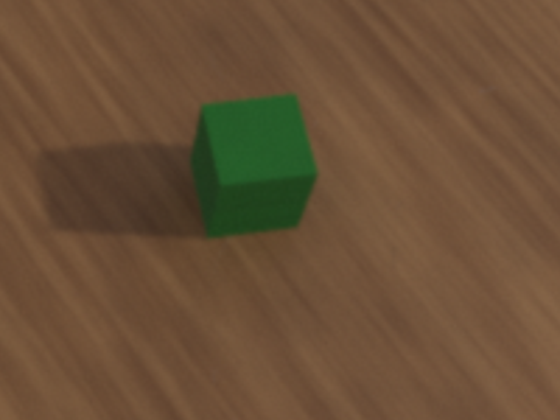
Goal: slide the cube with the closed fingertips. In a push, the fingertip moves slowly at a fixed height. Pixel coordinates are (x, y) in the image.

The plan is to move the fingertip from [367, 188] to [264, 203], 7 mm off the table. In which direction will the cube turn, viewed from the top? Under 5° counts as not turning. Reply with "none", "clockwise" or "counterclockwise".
clockwise
